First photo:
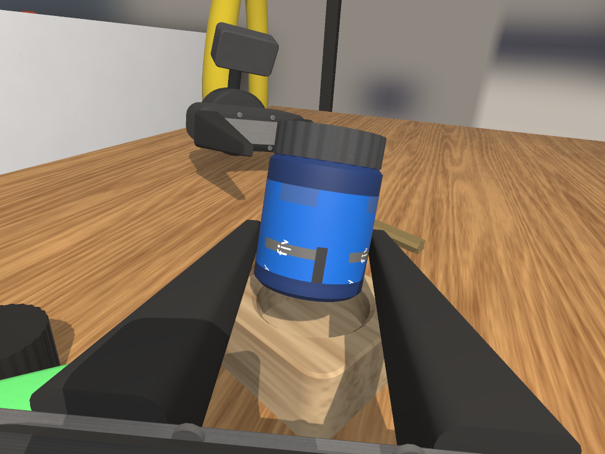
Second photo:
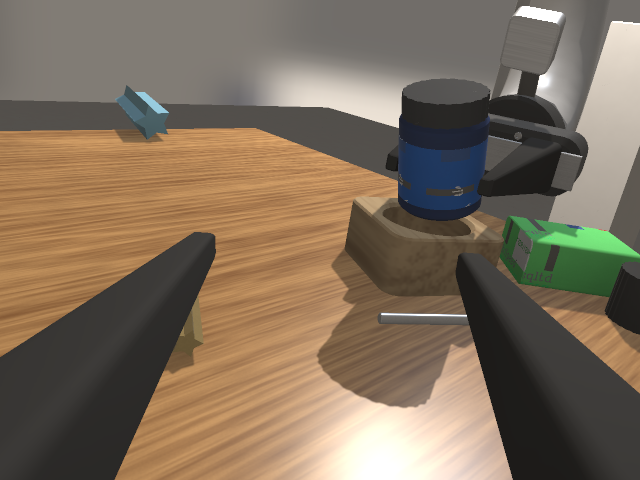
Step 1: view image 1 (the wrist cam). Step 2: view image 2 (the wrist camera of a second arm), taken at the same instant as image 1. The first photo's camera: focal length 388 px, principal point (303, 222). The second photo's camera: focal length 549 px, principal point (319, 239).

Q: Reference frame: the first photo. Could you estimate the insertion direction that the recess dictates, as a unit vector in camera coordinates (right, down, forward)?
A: [-0.06, 0.91, 0.40]
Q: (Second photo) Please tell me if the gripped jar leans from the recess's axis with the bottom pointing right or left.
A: right
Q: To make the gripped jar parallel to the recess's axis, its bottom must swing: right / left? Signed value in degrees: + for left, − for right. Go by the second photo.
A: +8.7
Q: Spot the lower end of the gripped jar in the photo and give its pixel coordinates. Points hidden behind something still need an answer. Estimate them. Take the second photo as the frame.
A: (438, 202)
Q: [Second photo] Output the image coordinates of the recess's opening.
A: (427, 218)
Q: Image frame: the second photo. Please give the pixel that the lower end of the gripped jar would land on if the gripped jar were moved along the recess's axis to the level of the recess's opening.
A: (435, 218)
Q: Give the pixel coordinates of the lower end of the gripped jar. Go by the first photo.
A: (307, 283)
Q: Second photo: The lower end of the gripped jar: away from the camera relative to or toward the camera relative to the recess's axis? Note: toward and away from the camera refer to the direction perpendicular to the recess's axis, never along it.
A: away
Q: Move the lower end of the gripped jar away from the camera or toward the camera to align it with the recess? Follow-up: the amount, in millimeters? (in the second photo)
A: toward, 3.2 mm
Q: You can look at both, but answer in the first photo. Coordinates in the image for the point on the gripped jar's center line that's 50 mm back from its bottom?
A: (326, 163)
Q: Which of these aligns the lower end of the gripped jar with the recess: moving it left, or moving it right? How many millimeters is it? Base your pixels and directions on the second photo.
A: left, 4.3 mm
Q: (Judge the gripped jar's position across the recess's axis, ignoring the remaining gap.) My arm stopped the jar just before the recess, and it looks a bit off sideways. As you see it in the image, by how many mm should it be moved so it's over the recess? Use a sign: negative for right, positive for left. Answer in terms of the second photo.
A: +4.3 mm
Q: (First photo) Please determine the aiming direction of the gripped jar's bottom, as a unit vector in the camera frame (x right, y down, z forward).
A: [-0.15, 0.98, 0.15]
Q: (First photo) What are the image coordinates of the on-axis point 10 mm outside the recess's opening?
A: (315, 276)
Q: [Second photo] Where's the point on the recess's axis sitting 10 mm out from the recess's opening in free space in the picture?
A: (430, 201)
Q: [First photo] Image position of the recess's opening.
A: (313, 296)
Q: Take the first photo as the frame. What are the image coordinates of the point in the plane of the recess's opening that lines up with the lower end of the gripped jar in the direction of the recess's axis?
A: (305, 301)
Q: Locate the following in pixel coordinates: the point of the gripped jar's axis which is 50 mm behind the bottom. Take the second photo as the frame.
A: (444, 115)
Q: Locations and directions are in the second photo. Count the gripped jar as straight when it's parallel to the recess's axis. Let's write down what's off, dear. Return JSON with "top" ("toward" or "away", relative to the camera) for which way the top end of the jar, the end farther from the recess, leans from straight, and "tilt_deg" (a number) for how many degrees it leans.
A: {"top": "toward", "tilt_deg": 13.4}
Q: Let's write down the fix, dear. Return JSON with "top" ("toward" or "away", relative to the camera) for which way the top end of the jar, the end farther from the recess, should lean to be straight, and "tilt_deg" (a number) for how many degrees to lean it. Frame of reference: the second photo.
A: {"top": "away", "tilt_deg": 13.4}
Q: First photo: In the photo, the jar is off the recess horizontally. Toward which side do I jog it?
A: The right side
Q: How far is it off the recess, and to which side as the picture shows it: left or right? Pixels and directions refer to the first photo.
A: 3.2 mm to the left
